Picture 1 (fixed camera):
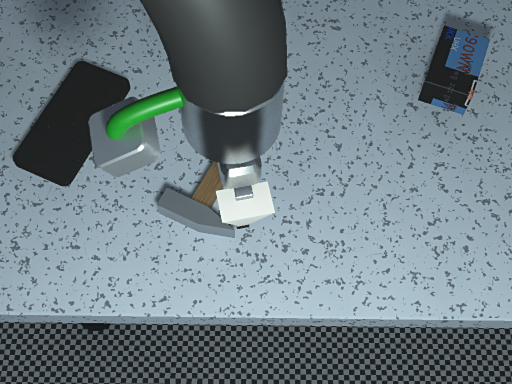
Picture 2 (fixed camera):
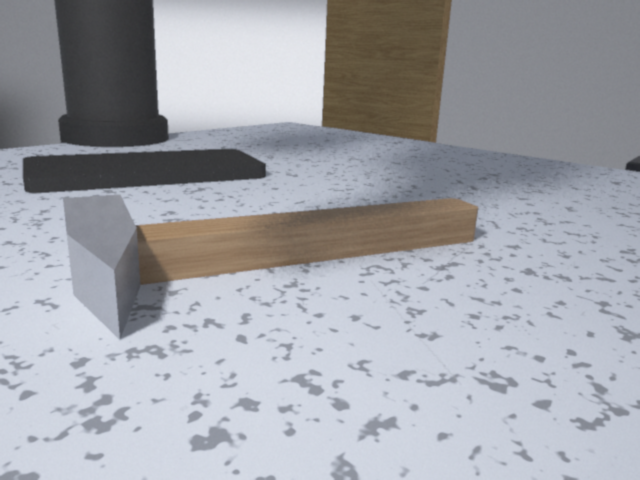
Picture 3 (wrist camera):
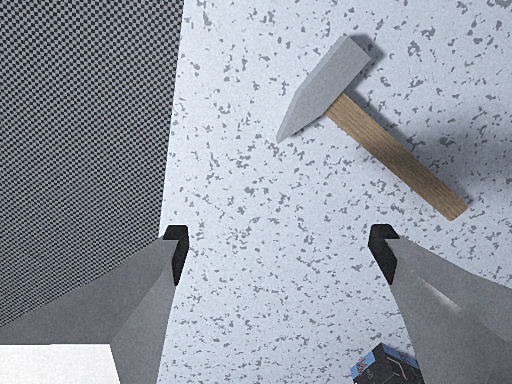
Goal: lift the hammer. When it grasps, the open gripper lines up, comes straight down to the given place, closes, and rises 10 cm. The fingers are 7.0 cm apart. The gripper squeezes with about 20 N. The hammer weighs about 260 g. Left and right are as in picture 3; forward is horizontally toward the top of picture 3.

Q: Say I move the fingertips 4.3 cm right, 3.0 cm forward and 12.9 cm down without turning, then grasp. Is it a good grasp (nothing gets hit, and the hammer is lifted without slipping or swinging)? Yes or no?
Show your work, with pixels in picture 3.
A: Open fingertips: (279, 98) and (378, 98)
Their height above the table: 1.6 cm
Way in: clear.
The fingers overlap it by 0.5 cm from their tips.
Width at the pads: 3.0 cm
Once gripped, the pads press on it about 5° from head-on.
Weight: about 260 g
Center of mass: (330, 95), 1.2 cm horizontally from the middle of where it's gripped
The pads can hold that.
Answer: Yes

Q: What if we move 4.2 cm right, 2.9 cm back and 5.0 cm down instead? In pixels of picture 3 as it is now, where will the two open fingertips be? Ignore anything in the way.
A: (283, 230) and (406, 229)

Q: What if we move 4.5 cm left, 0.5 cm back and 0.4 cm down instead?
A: (80, 241) and (252, 241)
